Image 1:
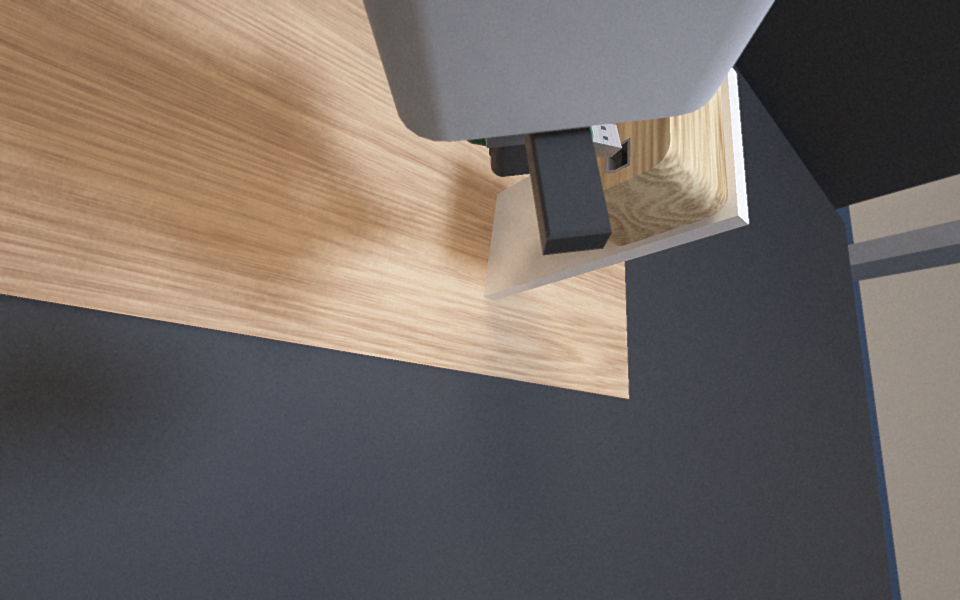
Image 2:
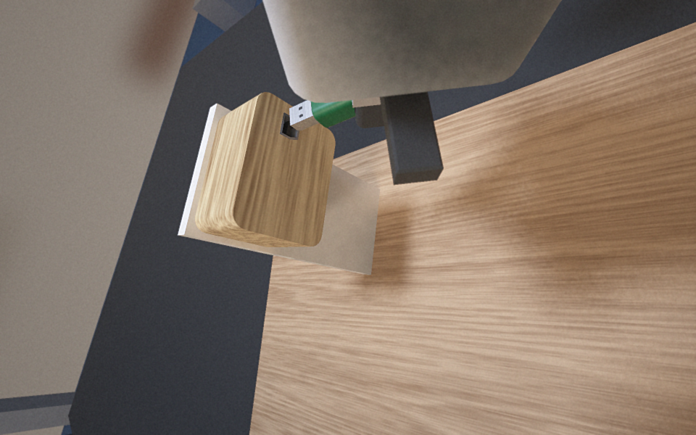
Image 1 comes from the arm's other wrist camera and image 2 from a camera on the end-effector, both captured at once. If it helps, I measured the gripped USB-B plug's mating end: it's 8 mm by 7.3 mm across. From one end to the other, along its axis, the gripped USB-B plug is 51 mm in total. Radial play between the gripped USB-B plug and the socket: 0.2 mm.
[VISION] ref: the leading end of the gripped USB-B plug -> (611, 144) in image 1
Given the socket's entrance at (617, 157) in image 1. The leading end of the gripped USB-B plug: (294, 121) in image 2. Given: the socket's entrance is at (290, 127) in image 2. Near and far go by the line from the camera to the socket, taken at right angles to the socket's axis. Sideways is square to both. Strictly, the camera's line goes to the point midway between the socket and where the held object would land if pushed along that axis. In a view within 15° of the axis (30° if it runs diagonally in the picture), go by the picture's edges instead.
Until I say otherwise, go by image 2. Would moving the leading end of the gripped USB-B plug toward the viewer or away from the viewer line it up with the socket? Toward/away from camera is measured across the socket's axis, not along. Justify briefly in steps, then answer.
Image 2: leading end at (294, 121), socket at (290, 127)
Image 1: leading end at (611, 144), socket at (617, 157)
Let g be the gap along the axis, d the offset away from image 2's camera, and s the offset downward in image 2
s ≈ -1.8 mm
In image 2 it looks 2.8 mm out along the axis: 0.66 g + 0.75 d + 0.01 s = 2.8
In image 1 it looks -2.1 mm across the axis (down is positive): 0.99 d + 0.11 s = -2.1
Solving: g = 6.5 mm, d = -1.9 mm
Answer: Away

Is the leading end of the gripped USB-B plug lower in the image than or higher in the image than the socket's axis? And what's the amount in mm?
Higher, 1.8 mm

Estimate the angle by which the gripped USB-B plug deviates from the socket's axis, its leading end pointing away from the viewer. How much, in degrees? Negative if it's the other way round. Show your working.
Leading end at (294, 121)
20 mm back along its center line: (336, 103)
If it were straight, that would be at (327, 106)
The difference has a component of 11.1 px away from the viewer
At about 1.7 px/mm, that's 11.1 / 1.7 = 6.5 mm
Its back end leans asin(6.5 / 20) = 19° that way, so its leading end points toward the viewer
Answer: -19
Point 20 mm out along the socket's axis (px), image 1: (574, 124)
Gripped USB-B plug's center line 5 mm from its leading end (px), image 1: (598, 141)
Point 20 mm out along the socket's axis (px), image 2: (321, 114)
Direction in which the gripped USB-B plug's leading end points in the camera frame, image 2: [-0.87, 0.23, 0.43]
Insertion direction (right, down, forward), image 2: [-0.73, 0.07, 0.68]
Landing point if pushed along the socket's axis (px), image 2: (285, 125)
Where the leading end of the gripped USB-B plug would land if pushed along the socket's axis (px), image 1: (624, 154)

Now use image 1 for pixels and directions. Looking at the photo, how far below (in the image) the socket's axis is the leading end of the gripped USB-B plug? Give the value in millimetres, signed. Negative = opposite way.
-2.1

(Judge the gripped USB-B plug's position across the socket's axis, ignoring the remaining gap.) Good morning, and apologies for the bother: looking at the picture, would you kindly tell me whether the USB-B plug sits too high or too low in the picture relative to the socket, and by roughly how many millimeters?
Too high, by 2.1 mm
